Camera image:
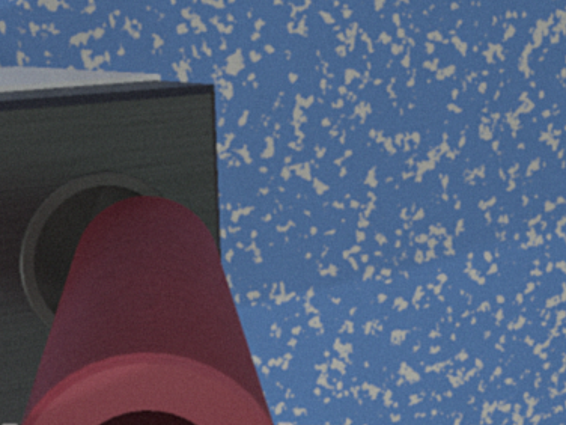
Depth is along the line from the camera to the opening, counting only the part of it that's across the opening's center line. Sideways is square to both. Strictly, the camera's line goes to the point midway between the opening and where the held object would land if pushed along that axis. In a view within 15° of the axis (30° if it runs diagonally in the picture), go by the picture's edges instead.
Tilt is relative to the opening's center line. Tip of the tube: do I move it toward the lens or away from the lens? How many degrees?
Toward the lens, 20°
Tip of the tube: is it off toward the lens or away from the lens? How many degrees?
Away from the lens, 20°
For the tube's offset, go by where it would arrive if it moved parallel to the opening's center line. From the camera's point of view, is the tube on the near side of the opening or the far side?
The far side.
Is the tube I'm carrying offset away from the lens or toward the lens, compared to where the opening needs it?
It's offset away from the lens.
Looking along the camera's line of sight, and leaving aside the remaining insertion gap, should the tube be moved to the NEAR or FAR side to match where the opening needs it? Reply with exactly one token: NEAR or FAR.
NEAR
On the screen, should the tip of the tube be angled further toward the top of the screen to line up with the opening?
No
